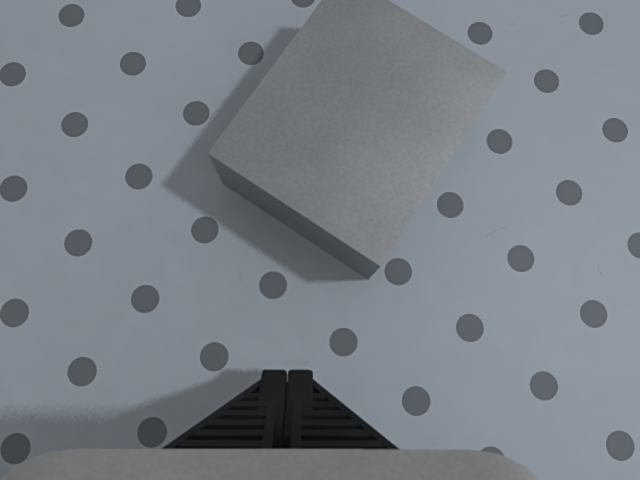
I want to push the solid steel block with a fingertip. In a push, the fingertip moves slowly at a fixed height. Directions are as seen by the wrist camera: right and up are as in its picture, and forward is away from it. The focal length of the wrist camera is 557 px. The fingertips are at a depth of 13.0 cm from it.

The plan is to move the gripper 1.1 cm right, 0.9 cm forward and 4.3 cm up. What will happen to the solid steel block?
It slides along with almost no turn.

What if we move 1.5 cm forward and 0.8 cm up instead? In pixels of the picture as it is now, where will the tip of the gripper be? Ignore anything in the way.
(290, 337)

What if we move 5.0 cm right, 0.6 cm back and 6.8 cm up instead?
(510, 85)

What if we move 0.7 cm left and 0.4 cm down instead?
(256, 398)
